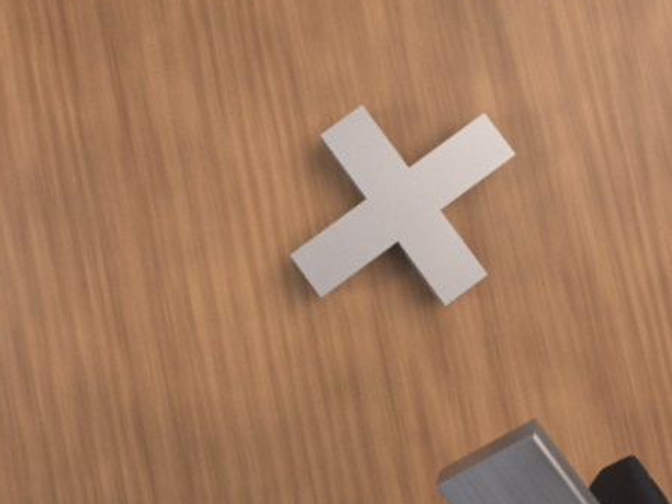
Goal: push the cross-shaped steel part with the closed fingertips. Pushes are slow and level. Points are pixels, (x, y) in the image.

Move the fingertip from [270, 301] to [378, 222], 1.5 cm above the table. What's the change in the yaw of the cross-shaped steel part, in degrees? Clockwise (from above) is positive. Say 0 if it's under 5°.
0
